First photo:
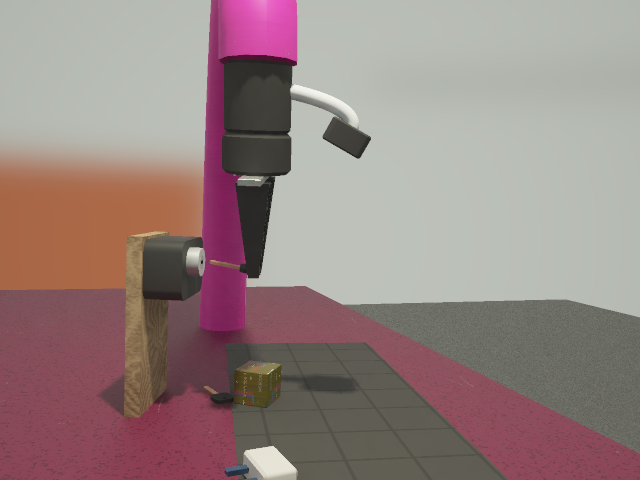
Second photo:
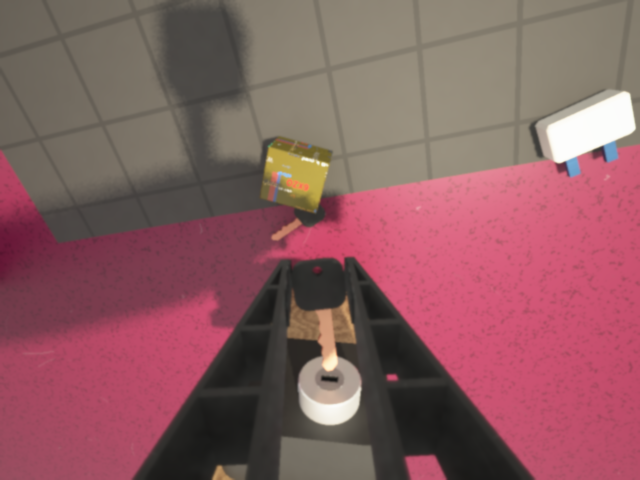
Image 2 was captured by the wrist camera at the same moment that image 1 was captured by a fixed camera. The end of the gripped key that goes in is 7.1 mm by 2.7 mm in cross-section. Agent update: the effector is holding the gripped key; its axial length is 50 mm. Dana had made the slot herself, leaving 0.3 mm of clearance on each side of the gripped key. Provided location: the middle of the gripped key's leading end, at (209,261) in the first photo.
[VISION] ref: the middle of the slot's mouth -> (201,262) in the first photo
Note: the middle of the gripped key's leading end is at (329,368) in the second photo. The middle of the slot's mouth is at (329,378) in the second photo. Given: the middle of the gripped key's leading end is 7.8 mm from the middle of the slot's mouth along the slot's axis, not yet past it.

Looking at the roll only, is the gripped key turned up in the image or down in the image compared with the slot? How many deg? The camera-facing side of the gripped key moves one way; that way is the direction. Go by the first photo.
Down, 8 degrees

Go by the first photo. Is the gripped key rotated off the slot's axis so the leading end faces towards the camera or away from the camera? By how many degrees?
Towards, 9 degrees

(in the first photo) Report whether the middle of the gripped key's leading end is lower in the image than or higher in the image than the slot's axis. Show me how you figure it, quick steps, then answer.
Leading end at (209,261), slot at (201,262)
Gap along the axis ≈ 7.8 mm
Pushed straight in, it lands at (202,261)
Its miss has a component of 1.2 px up in the image
Scale that way ≈ 1.03 px/mm
Offset = 1.2 / 1.03 = 1.2 mm
Answer: Higher

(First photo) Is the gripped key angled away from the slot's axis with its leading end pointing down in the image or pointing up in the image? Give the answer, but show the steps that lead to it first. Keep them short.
Leading end at (209,261)
50 mm back along its center line: (260,271)
If it were straight, that would be at (261,263)
The difference has a component of 8.0 px down in the image
At about 1.03 px/mm, that's 8.0 / 1.03 = 7.8 mm
Its tail end leans asin(7.8 / 50) = 9° that way, so its leading end points up in the image
Answer: Up
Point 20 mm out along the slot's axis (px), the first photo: (222,263)
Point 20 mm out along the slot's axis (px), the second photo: (330,345)
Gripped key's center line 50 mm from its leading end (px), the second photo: (316,260)
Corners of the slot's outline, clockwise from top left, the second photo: (321,374), (338,376), (338,382), (320,380)
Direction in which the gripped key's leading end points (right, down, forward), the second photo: [0.11, 0.95, 0.29]
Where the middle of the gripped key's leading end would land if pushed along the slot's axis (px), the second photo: (329,380)
